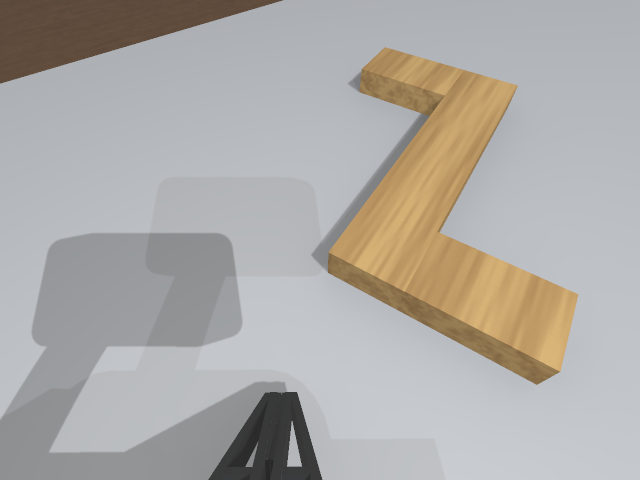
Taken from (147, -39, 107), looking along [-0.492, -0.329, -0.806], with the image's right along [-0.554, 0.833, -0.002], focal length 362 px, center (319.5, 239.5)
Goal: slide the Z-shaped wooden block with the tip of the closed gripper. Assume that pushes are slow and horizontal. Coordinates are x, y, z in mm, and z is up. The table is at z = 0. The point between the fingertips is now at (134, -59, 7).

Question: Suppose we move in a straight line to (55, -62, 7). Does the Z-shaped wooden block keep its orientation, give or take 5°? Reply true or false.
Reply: true
